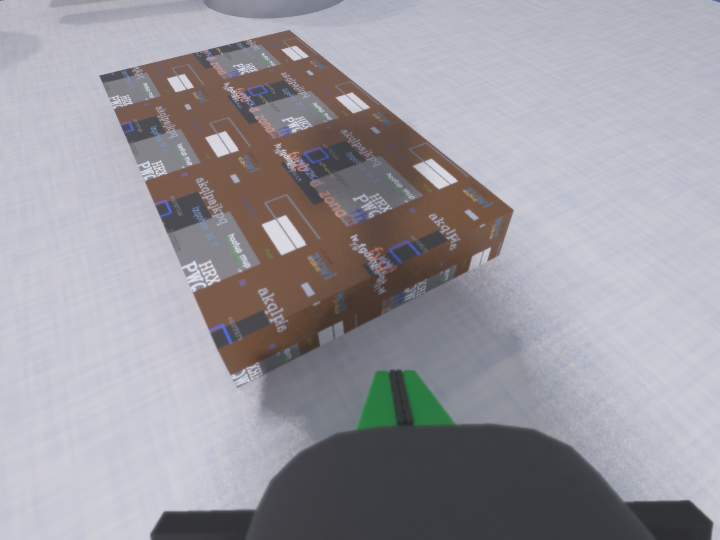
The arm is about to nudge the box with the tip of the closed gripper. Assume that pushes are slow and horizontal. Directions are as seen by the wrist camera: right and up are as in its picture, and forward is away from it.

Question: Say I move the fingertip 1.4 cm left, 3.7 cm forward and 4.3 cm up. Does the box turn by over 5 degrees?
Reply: No
